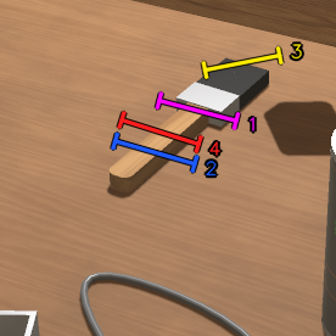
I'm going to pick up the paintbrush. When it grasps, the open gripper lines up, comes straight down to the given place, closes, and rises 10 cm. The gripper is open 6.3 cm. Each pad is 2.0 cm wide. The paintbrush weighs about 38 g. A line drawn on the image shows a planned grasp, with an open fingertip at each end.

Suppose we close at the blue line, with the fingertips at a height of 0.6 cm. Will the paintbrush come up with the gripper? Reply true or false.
true
